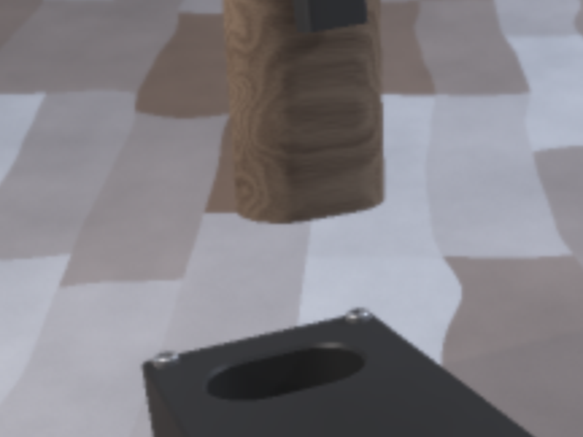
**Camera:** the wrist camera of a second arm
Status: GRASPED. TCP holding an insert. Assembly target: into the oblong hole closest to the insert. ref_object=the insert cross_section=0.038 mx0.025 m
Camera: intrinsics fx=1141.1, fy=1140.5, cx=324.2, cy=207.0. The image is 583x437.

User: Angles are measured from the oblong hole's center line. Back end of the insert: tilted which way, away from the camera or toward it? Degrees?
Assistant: Toward the camera, 3°

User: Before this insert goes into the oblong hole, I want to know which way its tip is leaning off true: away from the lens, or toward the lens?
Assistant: Away from the lens

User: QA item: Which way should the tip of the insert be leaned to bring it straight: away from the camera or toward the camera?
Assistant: The tip should be leaned 3° toward the camera.

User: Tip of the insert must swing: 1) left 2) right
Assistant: 2

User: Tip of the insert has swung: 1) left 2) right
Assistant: 1

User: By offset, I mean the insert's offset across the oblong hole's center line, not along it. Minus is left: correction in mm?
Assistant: -11.2 mm

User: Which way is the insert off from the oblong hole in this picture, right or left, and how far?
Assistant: Right, 11.2 mm

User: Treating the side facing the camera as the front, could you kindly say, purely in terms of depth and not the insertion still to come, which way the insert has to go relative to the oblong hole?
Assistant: Toward the front
